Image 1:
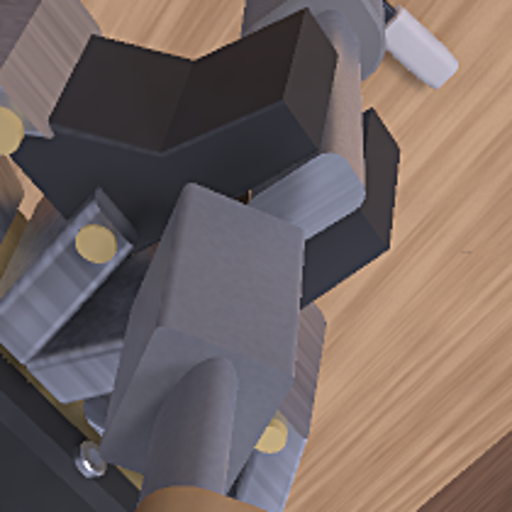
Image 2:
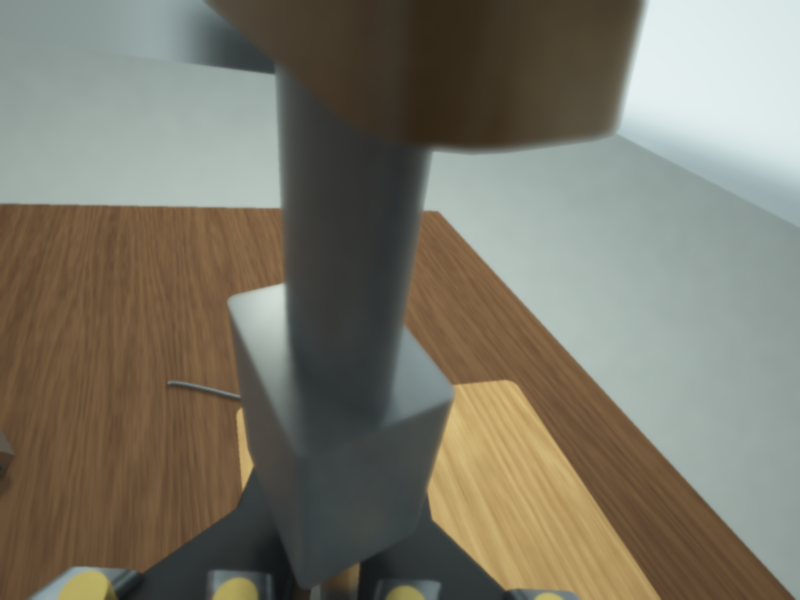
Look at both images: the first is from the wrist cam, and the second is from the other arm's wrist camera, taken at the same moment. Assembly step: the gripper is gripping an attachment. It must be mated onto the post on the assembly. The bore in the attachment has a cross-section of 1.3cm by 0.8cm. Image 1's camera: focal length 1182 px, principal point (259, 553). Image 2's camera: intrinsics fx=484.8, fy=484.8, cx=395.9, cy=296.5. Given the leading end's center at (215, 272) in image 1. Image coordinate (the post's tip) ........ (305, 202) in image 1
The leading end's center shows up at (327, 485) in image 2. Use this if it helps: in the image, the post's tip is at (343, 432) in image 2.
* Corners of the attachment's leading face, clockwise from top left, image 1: (186, 178), (308, 229), (240, 354), (128, 312)
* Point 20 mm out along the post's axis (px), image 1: (301, 309)
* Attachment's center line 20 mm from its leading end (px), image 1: (195, 399)
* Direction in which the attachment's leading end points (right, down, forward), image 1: [0.07, -0.75, 0.65]
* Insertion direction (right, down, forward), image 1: [0.05, -0.70, 0.71]
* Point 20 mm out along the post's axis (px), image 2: (343, 316)
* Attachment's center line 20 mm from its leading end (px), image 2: (333, 364)
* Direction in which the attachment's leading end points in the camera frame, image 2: [-0.11, 0.77, 0.63]
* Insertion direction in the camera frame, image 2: [-0.07, 0.81, 0.58]
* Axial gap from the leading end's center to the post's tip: 4.3 mm
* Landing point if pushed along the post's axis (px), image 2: (328, 507)
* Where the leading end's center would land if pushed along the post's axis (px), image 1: (218, 251)
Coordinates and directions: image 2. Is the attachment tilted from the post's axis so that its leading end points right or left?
Left
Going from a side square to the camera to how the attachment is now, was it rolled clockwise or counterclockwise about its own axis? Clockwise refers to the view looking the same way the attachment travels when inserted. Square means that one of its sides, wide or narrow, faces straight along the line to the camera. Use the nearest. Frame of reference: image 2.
Counterclockwise
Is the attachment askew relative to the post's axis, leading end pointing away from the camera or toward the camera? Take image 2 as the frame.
Away
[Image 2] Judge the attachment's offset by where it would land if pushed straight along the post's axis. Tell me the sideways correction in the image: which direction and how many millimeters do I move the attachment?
Right, 2.0 mm
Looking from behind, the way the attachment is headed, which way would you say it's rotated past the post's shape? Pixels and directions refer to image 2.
Counterclockwise.
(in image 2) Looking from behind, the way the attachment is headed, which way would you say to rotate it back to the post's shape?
Clockwise.
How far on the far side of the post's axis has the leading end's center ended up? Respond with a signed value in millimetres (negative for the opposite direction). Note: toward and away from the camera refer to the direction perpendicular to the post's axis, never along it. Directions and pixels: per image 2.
-10.8
